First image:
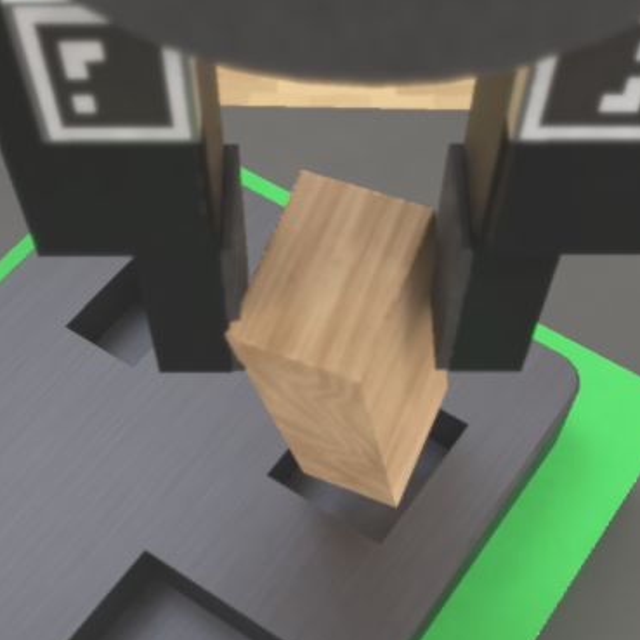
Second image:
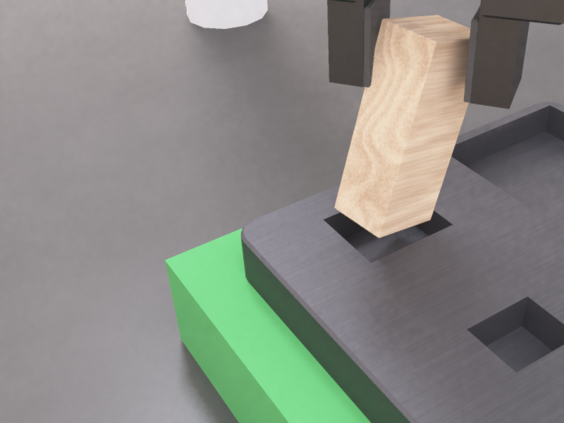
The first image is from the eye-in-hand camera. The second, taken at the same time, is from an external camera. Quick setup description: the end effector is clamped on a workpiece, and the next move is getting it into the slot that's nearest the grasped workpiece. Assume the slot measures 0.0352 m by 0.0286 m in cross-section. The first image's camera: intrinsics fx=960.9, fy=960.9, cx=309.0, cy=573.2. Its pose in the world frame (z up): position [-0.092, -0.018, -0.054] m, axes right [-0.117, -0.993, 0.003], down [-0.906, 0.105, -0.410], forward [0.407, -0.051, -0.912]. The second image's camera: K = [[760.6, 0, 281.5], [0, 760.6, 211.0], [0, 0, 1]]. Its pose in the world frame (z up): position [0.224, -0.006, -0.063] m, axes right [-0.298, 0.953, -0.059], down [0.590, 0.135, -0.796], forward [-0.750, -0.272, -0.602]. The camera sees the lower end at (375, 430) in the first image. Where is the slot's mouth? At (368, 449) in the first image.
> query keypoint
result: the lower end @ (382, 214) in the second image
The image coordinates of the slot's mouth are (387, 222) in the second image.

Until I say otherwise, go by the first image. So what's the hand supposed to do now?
Swing the workpiece's back end 8° to the right and 14° away from the viewer, pivoting on its lower end. Turn it 10° clockwise, as seen from its back end. Then guide it straight in.
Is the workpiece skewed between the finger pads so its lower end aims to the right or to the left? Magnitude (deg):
10° right
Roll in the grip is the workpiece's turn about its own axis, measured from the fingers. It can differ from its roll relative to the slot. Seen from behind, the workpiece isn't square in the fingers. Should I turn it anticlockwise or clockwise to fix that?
anticlockwise
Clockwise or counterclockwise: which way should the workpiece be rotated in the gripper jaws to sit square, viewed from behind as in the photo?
Counterclockwise
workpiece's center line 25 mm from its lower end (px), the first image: (362, 385)
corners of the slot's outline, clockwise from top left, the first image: (358, 362), (469, 424), (380, 545), (266, 475)
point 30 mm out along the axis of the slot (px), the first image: (378, 363)
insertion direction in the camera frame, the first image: [0.00, 0.41, 0.91]
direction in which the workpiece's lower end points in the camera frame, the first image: [0.16, 0.20, 0.97]
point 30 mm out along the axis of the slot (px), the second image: (389, 150)
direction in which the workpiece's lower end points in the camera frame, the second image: [-0.19, 0.86, 0.48]
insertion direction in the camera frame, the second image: [0.06, 0.80, 0.60]
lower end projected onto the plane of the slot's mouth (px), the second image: (382, 224)
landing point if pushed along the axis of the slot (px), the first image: (374, 442)
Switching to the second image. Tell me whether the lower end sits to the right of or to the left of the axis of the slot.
left
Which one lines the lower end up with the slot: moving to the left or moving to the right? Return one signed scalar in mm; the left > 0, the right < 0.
-1.7
